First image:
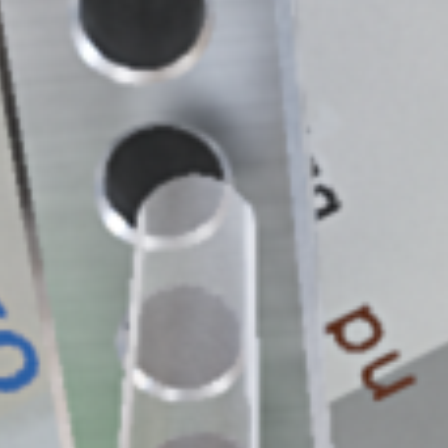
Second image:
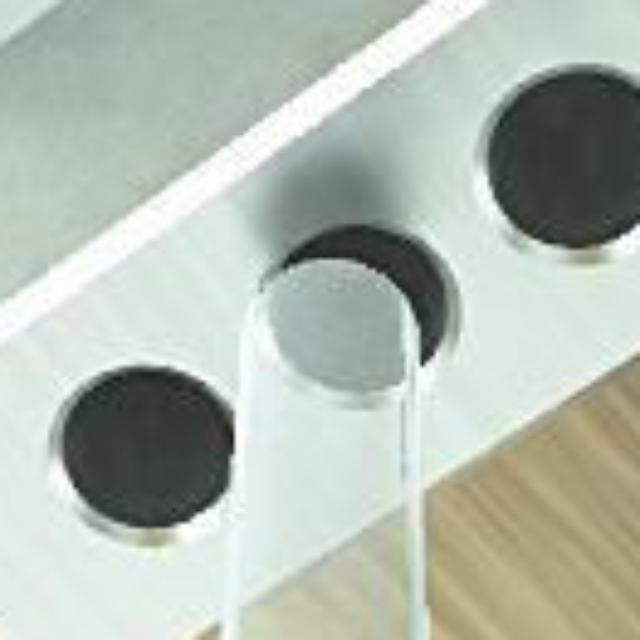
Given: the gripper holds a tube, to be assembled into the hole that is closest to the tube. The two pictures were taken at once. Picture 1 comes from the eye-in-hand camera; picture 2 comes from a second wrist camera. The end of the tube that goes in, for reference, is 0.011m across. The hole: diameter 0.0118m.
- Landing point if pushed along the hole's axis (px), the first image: (197, 185)
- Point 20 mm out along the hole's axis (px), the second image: (357, 464)

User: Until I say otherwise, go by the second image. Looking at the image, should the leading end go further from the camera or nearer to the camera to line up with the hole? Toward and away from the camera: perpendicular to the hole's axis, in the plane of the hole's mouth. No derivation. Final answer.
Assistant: Further

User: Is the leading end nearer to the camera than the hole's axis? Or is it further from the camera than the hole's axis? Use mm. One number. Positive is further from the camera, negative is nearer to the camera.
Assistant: -2.7
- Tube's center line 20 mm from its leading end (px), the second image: (327, 489)

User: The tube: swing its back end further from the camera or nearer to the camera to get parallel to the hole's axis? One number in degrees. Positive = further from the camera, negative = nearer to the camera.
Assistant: 0.0

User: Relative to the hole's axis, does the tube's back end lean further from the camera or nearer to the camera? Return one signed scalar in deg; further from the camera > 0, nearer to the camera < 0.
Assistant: 0.0
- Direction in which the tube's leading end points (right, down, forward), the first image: [0.01, -0.61, 0.79]
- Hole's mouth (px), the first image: (163, 186)
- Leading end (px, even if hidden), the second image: (329, 334)
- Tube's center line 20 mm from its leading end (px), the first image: (192, 331)
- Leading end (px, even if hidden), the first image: (196, 225)
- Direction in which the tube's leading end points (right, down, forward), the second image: [0.01, -0.61, 0.79]

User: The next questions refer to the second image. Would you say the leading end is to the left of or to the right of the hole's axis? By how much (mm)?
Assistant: Left, 1.8 mm

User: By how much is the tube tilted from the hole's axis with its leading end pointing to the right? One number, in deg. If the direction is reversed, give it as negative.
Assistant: 0.0
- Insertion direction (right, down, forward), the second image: [0.01, -0.61, 0.79]
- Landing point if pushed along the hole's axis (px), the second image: (330, 276)
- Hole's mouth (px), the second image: (358, 316)
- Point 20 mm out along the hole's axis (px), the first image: (157, 287)
